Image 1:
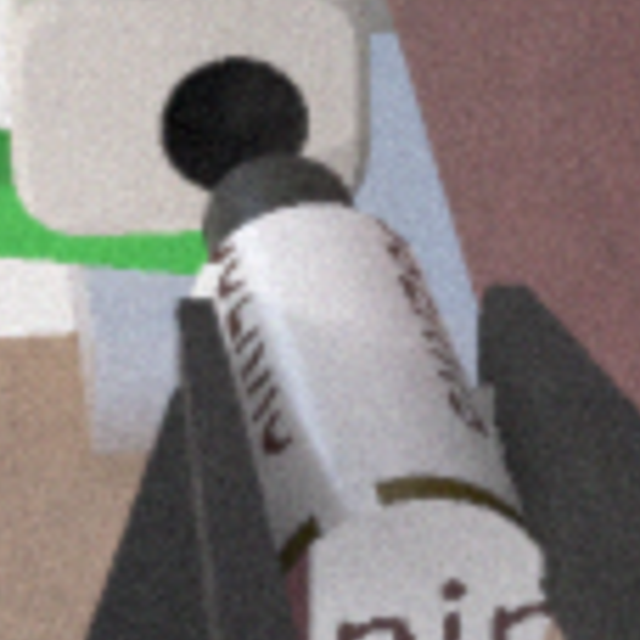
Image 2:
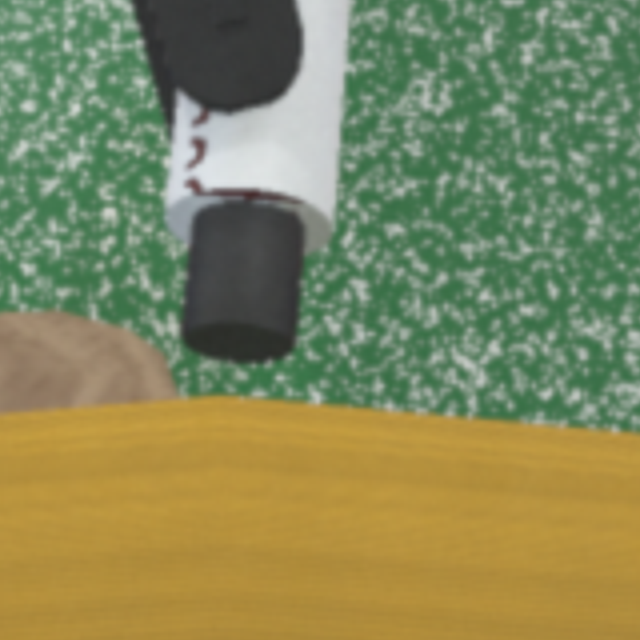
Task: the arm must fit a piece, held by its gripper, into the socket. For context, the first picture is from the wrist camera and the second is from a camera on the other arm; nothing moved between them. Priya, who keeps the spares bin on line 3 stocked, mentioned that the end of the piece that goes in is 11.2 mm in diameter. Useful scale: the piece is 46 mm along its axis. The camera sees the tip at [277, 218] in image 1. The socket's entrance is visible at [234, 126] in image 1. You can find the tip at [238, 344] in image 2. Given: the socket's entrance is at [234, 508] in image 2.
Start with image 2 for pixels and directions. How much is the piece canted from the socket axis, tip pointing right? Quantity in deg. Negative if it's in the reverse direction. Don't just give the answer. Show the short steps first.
Tip at [238, 344]
20 mm back along its center line: [255, 155]
If it were straight, that would be at [238, 149]
The difference has a component of 16.9 px right
At about 10.17 px/mm, that's 16.9 / 10.17 = 1.7 mm
Its back end leans asin(1.7 / 20) = 5° that way, so its tip points left
Answer: -5
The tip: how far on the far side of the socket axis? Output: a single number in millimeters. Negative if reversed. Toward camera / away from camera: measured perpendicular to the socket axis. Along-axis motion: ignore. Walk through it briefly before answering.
Image 2: tip at [238, 344], socket at [234, 508]
Image 1: tip at [277, 218], socket at [234, 126]
Let g be the gap along the axis, d the offset away from image 2's camera, and s the offset to the right in image 2
s ≈ 0.3 mm
In image 2 it looks 15.6 mm out along the axis: 0.98 g - 0.2 d = 15.6
In image 1 it looks 1.7 mm across the axis (right is positive): 0.98 d - 0.19 s = 1.7
Solving: g = 16.3 mm, d = 1.8 mm
Answer: 1.8
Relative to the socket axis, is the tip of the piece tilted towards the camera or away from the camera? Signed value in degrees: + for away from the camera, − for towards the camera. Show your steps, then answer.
Tip at [238, 344]
20 mm back along its center line: [255, 155]
If it were straight, that would be at [238, 149]
The difference has a component of 5.8 px away from the camera
At about 4.18 px/mm, that's 5.8 / 4.18 = 1.4 mm
Its back end leans asin(1.4 / 20) = 4° that way, so its tip points towards the camera
Answer: -4
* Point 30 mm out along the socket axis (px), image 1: [272, 302]
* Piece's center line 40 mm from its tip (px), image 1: [391, 556]
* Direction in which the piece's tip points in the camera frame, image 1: [-0.12, -0.46, 0.88]
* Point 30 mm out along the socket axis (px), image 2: [235, 201]
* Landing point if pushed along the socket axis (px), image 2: [237, 512]
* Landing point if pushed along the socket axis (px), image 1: [256, 129]
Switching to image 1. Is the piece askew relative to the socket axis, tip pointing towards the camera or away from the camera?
Towards
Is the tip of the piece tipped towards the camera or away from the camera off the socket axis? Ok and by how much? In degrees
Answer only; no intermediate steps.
Towards, 5 deg
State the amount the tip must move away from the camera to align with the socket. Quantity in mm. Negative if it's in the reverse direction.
-0.6
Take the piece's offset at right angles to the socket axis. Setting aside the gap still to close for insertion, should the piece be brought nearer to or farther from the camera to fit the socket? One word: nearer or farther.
nearer
